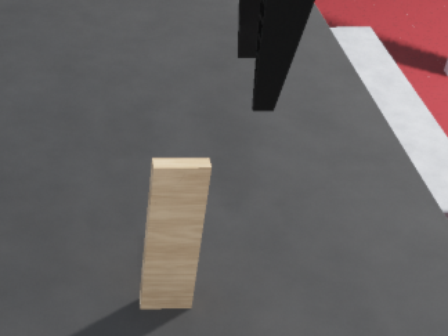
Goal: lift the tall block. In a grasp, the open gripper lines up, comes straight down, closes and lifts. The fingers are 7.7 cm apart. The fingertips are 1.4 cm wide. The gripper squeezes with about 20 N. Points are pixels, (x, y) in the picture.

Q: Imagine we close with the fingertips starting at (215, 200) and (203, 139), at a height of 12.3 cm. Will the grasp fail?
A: No.
